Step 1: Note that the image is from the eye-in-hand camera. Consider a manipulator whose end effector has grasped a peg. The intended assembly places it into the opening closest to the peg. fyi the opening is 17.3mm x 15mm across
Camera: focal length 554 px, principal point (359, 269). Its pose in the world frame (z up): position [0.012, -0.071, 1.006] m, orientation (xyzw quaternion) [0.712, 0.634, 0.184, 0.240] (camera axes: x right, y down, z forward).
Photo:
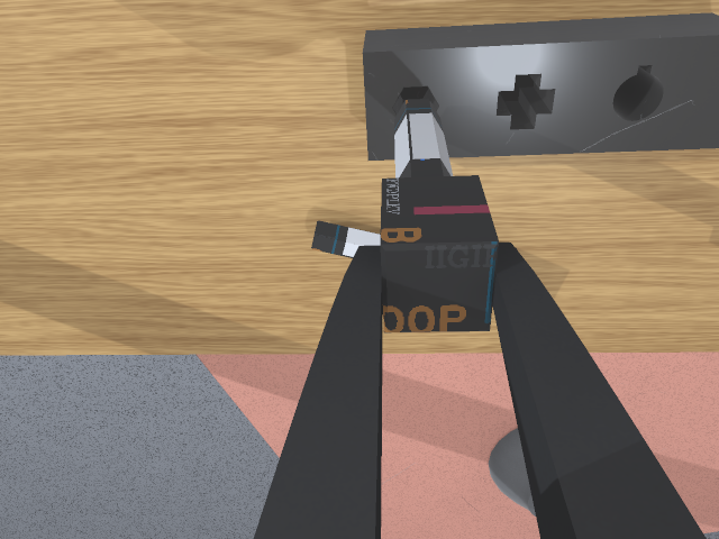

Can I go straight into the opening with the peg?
Yes. It's lined up and straight, so guide it straight in.

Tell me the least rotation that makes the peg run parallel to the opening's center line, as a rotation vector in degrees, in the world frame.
[0, 0, 0]

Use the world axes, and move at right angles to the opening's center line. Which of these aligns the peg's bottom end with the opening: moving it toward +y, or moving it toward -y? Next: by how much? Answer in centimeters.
0.0 cm

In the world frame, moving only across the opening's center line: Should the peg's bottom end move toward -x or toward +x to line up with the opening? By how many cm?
0.0 cm

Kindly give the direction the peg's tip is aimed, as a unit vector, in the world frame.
[0.00, 0.00, -1.00]
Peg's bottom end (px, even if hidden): (417, 118)
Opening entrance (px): (415, 107)
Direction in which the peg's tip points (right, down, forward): [0.04, -0.57, 0.82]
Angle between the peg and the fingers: 1.5°
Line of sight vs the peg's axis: 19.8°
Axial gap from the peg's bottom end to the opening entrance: 1.2 cm
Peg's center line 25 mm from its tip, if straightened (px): (420, 145)
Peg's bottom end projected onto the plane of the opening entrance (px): (415, 107)
